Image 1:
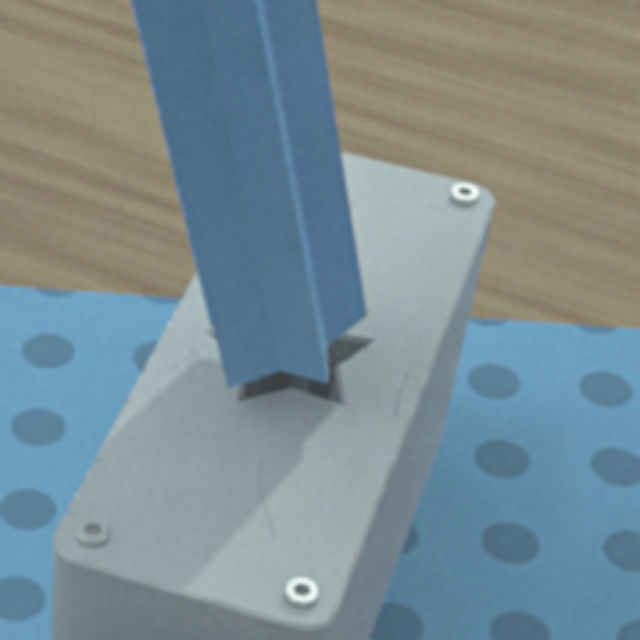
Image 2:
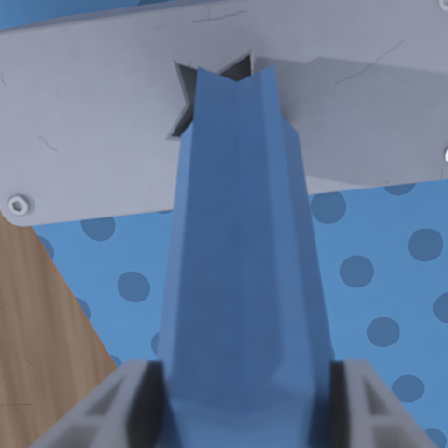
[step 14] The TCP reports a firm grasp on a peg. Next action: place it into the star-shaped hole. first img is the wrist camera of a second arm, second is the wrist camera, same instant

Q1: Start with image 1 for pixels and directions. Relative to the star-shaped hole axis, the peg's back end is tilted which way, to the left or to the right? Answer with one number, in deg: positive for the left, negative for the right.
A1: 14.6
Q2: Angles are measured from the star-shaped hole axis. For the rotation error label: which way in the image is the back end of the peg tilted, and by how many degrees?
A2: Left, 14.6°
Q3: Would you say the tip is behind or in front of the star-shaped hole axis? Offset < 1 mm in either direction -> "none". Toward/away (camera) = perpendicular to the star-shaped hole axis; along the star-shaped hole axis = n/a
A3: In front
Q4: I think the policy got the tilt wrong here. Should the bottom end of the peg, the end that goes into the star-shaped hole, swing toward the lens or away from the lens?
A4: toward
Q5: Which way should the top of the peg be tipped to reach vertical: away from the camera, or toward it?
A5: away
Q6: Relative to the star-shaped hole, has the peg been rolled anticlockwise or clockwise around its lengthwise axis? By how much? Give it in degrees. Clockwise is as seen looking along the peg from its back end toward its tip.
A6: Clockwise, 7.5 deg
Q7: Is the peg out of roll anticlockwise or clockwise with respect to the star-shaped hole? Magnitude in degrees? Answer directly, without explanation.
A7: Clockwise, 7.5 deg
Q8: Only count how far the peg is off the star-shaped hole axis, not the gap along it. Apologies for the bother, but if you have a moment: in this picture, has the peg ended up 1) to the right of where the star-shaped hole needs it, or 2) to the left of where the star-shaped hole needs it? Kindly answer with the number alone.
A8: 2
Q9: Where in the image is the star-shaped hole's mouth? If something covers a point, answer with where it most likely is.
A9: (290, 353)
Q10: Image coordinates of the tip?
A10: (286, 343)
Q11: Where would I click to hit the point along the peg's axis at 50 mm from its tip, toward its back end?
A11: (230, 71)
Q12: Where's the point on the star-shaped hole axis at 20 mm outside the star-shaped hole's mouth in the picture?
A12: (304, 253)
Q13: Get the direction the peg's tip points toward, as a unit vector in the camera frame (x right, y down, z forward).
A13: [0.22, 0.63, 0.75]
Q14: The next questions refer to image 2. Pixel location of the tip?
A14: (238, 113)
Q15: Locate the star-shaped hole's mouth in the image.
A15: (222, 111)
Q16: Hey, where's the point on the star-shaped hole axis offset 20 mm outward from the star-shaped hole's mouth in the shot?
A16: (207, 129)
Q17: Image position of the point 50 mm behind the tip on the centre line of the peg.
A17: (241, 237)
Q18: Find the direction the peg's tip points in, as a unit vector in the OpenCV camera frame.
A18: [-0.07, -0.63, 0.77]
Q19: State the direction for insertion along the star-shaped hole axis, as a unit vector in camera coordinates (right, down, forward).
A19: [0.06, -0.45, 0.89]
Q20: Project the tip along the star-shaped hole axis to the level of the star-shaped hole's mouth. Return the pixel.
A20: (242, 108)
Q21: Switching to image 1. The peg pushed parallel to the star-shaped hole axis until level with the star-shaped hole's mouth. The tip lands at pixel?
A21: (282, 370)
